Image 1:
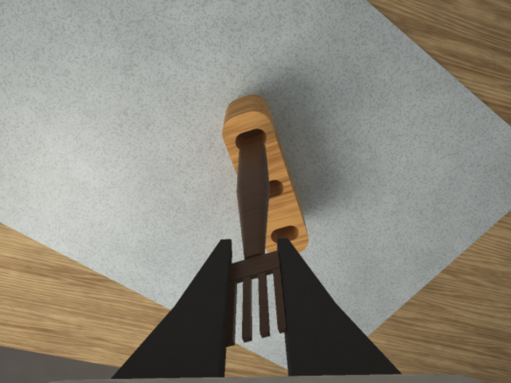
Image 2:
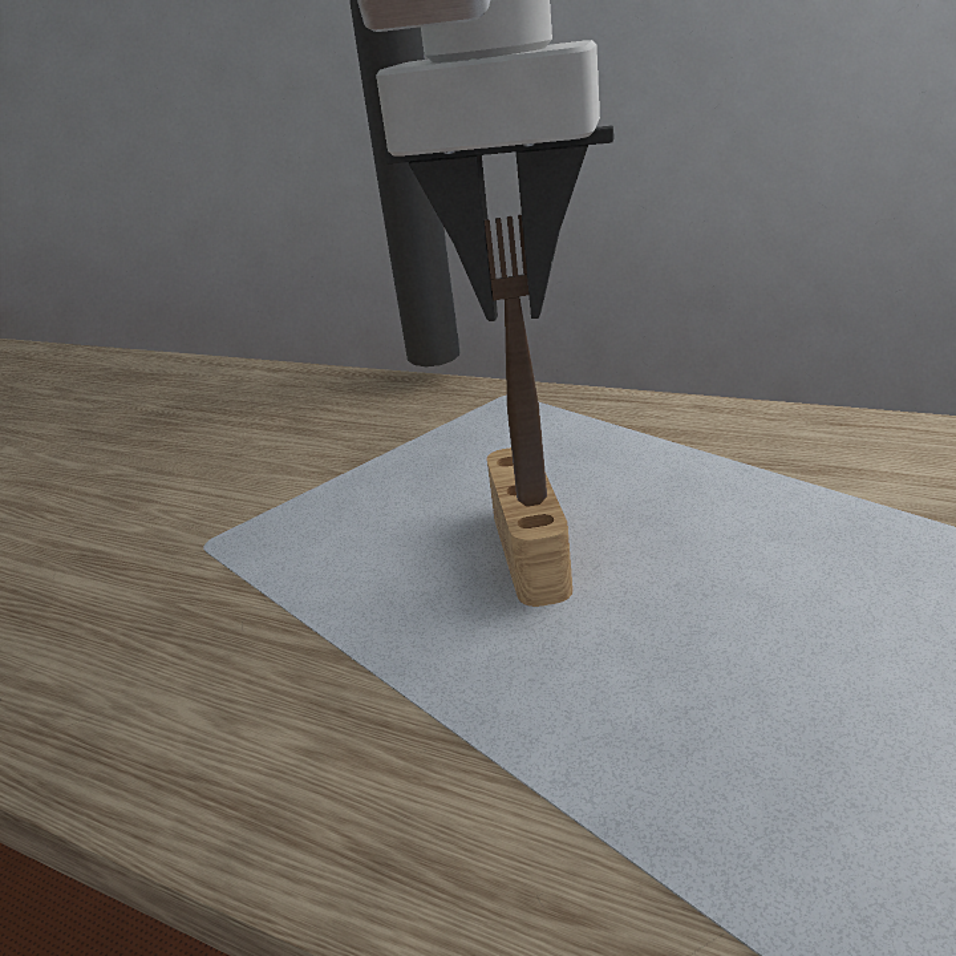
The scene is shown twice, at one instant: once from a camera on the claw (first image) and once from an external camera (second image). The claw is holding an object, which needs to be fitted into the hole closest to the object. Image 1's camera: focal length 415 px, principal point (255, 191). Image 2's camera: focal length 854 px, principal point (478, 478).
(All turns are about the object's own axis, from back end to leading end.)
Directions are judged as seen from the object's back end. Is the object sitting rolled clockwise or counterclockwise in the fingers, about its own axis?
Counterclockwise
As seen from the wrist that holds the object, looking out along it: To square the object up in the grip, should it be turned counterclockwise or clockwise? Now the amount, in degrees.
18° clockwise
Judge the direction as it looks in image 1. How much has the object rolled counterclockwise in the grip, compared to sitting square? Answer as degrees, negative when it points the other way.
18
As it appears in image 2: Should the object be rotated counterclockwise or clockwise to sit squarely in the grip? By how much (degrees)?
18° clockwise
